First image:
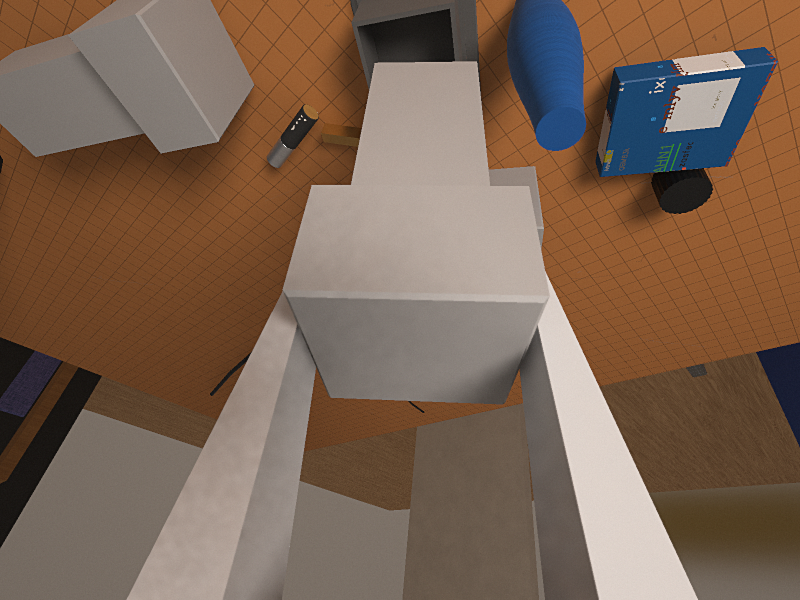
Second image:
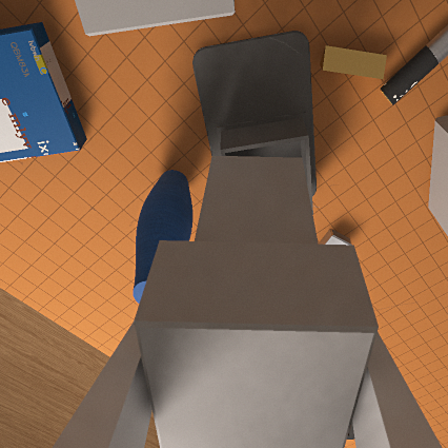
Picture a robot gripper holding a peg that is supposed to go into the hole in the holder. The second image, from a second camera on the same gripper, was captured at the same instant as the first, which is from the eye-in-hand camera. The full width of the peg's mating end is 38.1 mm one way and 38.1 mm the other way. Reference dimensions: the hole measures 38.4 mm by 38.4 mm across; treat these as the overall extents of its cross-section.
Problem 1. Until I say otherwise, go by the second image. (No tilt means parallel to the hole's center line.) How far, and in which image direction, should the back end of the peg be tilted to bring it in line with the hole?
3° to the right

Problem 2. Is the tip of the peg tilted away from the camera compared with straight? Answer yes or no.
yes

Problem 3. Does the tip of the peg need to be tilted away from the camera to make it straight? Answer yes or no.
no

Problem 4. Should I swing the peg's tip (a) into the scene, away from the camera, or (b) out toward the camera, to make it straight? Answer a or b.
b

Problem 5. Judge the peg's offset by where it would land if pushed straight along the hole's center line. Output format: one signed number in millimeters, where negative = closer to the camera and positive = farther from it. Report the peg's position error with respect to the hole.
-7

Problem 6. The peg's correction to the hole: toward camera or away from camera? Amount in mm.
Away from camera, 7 mm.

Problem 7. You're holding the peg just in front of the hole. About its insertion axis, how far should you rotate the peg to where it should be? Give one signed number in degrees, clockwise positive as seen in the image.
-10°

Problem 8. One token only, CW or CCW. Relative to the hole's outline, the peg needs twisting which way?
CCW

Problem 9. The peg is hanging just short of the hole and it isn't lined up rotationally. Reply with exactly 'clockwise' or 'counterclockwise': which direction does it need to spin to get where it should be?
counterclockwise

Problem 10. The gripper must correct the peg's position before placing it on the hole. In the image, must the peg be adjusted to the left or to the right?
To the right

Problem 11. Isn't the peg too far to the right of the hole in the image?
No
